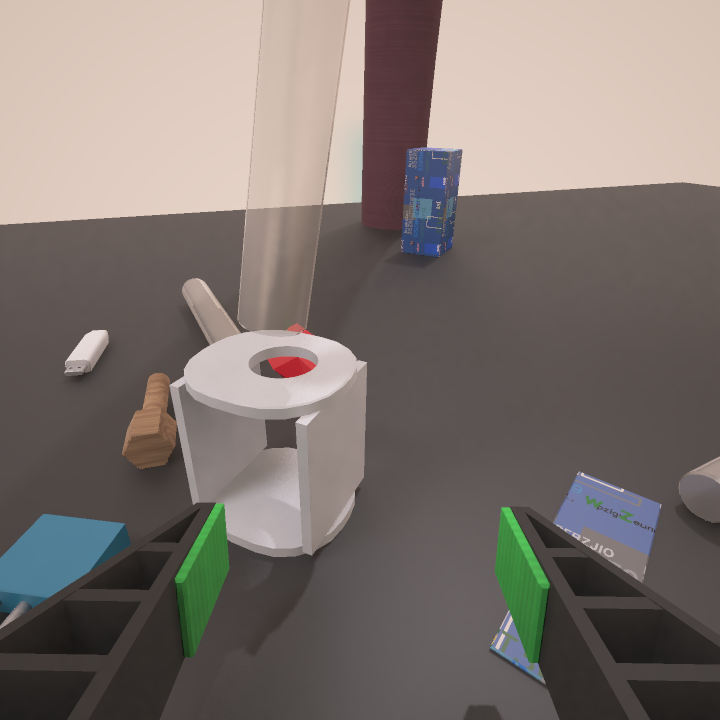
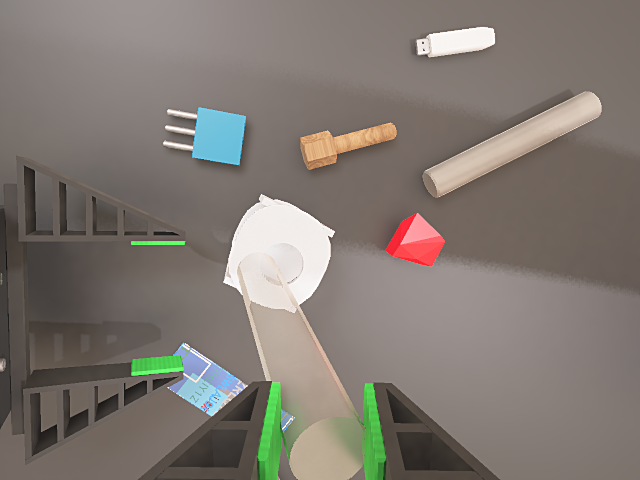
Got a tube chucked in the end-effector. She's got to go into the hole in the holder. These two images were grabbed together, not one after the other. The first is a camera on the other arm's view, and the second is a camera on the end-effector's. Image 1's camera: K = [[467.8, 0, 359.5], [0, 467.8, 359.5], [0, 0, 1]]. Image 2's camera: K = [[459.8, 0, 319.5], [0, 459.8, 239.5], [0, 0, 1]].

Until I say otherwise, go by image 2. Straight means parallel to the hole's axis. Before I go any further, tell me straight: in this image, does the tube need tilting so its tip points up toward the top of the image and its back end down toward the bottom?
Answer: No

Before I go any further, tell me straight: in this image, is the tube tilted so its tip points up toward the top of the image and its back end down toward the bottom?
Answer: Yes

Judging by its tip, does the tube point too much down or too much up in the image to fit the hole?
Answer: up

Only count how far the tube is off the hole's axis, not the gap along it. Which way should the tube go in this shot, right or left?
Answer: It should go right.

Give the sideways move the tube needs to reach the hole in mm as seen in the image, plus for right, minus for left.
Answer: +11.3 mm

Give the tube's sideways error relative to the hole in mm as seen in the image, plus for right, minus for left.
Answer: -11.3 mm

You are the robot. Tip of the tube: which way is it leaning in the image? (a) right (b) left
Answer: b

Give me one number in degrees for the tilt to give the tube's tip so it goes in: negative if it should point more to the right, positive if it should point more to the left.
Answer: -6°

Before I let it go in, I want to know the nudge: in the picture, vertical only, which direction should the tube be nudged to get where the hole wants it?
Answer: Down

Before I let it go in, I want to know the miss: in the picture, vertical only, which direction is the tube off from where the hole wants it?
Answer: Up

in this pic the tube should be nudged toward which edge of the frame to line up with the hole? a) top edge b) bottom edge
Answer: b
